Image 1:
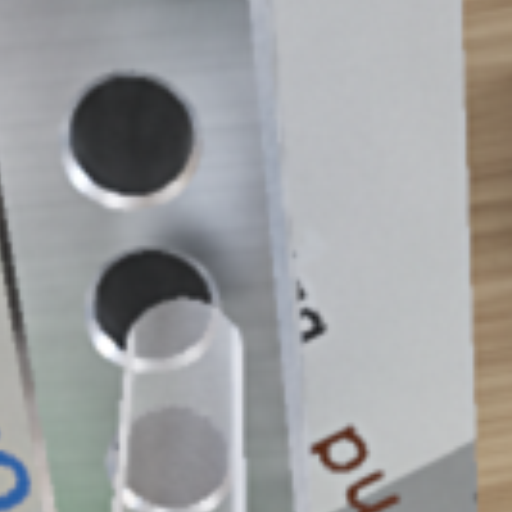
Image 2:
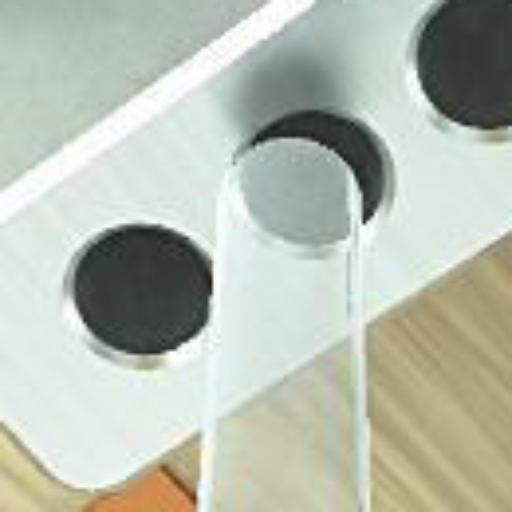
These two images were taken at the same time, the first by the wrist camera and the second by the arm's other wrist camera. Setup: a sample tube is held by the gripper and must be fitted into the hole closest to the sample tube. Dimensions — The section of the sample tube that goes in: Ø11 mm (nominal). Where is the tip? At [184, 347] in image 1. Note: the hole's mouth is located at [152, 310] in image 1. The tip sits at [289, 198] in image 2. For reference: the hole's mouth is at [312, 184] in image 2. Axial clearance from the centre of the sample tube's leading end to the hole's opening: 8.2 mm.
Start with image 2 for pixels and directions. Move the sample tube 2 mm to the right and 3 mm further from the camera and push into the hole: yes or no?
Yes. It's already straight, so go ahead.

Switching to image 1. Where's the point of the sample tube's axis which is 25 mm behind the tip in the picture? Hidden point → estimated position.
[180, 480]

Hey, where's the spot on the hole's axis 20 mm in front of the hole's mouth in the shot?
[146, 408]

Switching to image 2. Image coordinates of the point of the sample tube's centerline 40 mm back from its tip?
[284, 471]

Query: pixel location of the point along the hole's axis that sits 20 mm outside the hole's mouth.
[311, 303]

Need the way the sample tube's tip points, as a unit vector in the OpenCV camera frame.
[0.01, -0.61, 0.79]

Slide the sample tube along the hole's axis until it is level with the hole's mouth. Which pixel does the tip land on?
[290, 152]

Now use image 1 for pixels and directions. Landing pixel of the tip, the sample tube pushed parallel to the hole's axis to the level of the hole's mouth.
[185, 309]

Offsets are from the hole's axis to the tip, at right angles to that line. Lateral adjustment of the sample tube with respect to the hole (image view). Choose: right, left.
Left

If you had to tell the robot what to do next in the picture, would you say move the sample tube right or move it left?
I'd say move it left.
